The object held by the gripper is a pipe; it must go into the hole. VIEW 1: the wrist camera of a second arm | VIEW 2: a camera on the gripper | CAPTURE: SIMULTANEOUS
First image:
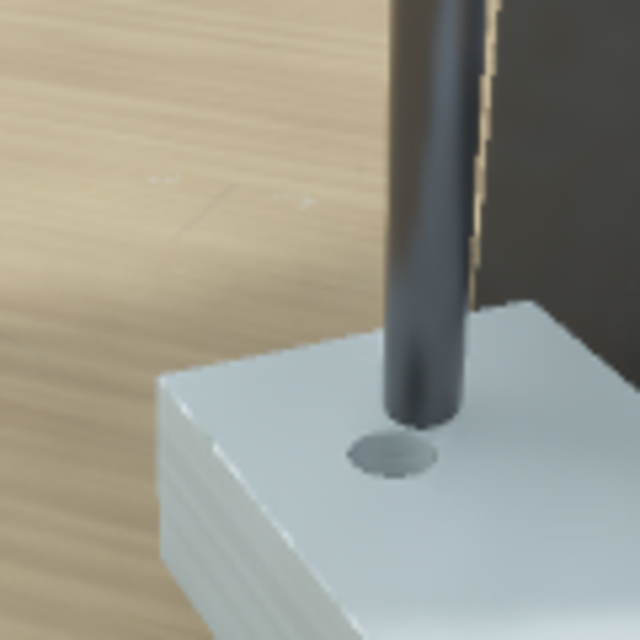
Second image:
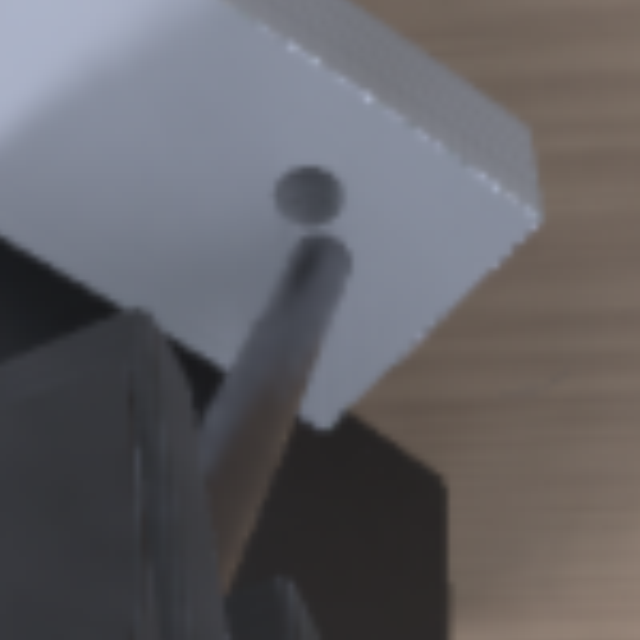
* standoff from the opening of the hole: 1.3 mm

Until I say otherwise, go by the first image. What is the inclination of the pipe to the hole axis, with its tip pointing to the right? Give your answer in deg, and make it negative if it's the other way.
1
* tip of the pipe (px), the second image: [320, 264]
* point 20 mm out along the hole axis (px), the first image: [405, 233]
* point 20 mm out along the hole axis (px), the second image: [304, 308]
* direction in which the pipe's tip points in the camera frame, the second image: [0.30, -0.48, 0.82]
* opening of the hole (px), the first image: [392, 454]
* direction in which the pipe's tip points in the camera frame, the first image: [0.11, 0.56, 0.82]

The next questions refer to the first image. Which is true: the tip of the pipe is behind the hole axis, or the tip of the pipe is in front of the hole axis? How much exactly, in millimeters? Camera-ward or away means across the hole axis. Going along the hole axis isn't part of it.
7.6 mm behind

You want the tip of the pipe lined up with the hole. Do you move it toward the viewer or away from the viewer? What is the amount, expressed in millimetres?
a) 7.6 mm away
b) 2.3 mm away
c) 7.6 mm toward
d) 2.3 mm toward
c
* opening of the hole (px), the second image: [309, 196]
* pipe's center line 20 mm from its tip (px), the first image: [429, 224]
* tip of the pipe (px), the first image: [422, 399]
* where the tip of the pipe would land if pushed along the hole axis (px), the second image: [320, 257]
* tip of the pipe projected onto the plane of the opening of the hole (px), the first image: [421, 411]
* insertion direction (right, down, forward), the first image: [0.04, 0.79, 0.61]

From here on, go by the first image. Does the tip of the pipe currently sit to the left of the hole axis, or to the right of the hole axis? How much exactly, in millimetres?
2.2 mm right

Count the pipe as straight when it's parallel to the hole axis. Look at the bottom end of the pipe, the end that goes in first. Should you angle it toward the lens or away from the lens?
toward

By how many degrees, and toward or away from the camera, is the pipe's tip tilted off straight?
18 degrees, away from the camera.
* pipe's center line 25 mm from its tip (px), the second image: [285, 342]
